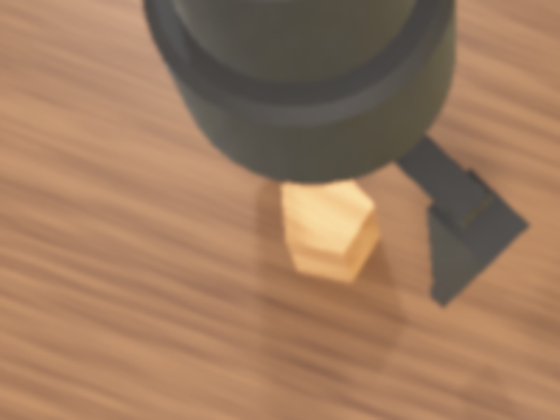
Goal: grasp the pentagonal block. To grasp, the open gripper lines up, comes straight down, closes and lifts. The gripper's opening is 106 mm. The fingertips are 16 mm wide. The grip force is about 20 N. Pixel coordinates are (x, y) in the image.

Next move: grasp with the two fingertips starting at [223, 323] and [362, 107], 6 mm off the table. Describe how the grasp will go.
It slips out as the fingers close.
